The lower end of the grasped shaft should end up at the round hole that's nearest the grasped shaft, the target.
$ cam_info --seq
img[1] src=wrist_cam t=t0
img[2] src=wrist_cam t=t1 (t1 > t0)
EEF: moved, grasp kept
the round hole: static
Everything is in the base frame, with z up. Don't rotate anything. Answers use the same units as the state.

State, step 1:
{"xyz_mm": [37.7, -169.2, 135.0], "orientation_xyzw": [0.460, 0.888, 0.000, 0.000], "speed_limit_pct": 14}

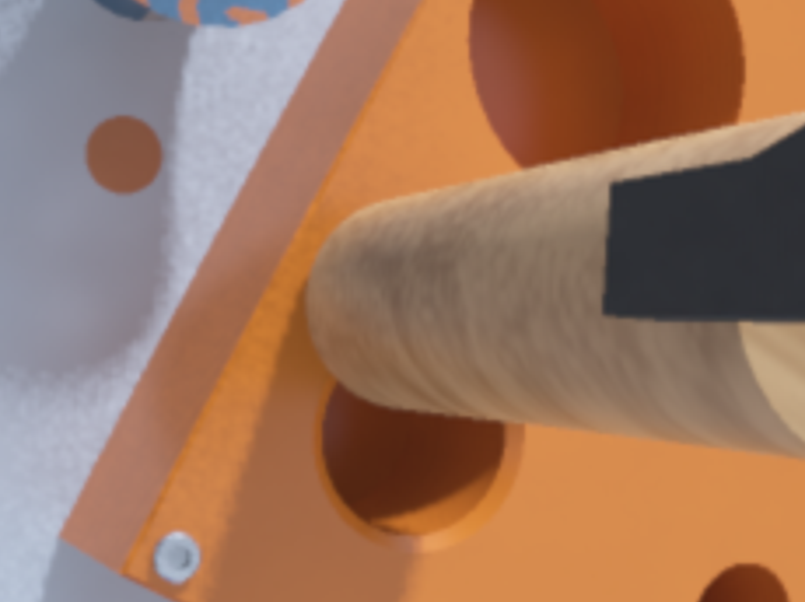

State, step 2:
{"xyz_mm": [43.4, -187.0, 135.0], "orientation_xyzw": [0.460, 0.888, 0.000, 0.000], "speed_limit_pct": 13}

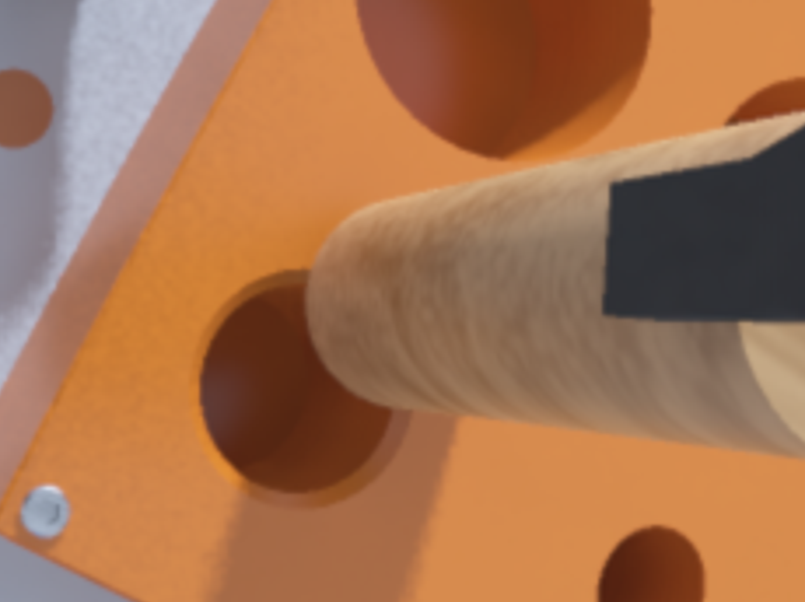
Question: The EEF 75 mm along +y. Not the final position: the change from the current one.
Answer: [0.0, 75.0, 0.0]
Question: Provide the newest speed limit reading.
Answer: 13%
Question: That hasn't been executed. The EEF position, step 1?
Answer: [37.7, -169.2, 135.0]
